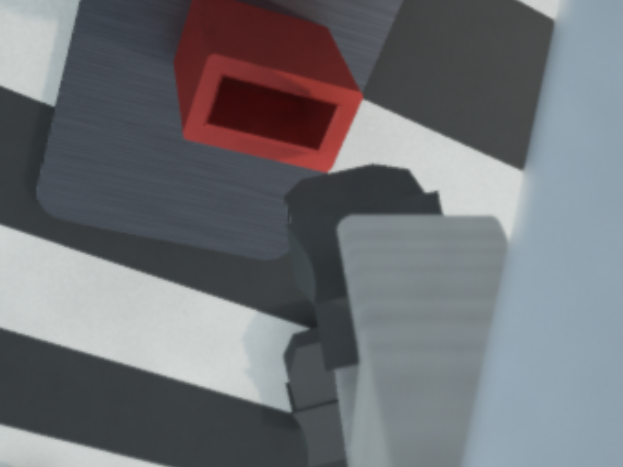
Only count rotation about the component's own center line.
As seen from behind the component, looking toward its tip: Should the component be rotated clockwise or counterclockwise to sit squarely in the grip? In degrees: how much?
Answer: 10° clockwise
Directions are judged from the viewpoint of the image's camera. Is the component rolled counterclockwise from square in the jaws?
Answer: yes
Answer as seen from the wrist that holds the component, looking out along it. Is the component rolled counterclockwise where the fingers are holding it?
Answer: yes
